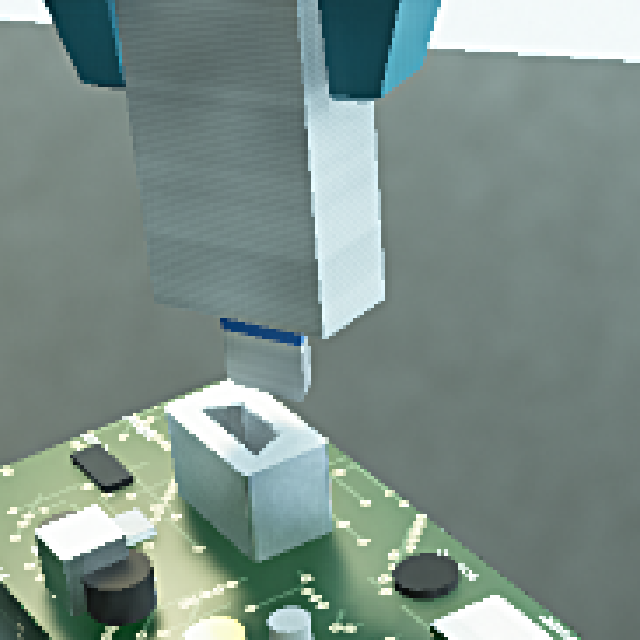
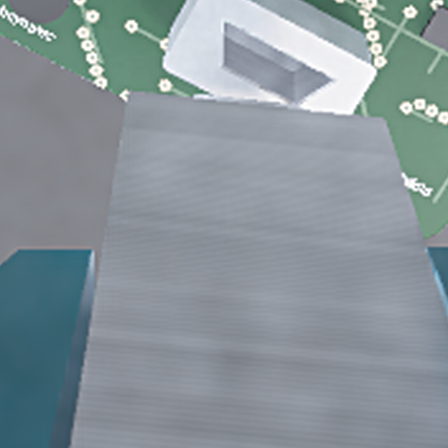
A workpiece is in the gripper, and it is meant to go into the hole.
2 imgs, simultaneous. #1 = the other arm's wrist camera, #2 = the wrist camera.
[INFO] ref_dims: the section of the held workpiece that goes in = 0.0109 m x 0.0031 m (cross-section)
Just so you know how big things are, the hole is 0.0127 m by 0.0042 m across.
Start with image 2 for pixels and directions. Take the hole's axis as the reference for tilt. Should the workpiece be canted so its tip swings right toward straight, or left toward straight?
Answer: Right

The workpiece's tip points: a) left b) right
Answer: a

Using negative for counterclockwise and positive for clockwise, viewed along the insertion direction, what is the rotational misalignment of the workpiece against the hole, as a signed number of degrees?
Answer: -21.8°

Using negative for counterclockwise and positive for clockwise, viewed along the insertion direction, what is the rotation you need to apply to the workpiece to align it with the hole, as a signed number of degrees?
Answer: +21.8°

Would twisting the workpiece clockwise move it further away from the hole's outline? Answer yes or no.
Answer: No

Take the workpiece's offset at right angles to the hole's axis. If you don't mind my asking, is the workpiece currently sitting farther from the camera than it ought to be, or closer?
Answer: farther

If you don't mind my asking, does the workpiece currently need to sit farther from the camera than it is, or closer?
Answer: closer

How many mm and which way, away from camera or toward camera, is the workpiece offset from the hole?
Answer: 4 mm away from the camera.

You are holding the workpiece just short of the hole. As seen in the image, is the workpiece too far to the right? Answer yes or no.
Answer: No

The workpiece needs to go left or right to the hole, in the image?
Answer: Right

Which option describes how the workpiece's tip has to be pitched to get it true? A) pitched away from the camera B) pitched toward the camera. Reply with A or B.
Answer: A

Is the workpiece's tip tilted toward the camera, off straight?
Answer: Yes.

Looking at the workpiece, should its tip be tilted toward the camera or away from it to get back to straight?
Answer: away
